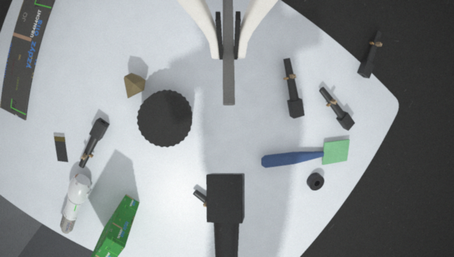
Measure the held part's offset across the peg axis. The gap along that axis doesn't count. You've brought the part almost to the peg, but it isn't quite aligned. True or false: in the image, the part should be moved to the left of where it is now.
False
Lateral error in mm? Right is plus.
-1 mm
